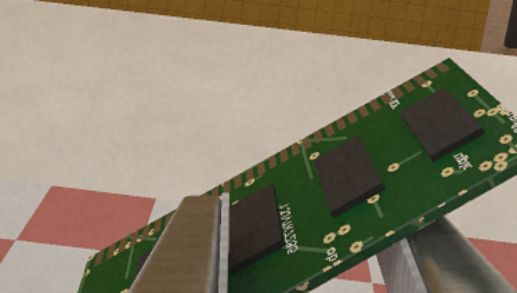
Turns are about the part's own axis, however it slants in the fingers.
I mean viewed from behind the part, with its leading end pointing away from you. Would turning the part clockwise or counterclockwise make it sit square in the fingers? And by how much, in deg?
clockwise, 29.6°
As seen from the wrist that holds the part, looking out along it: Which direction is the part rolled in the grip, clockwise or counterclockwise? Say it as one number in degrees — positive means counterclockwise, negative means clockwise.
29.6
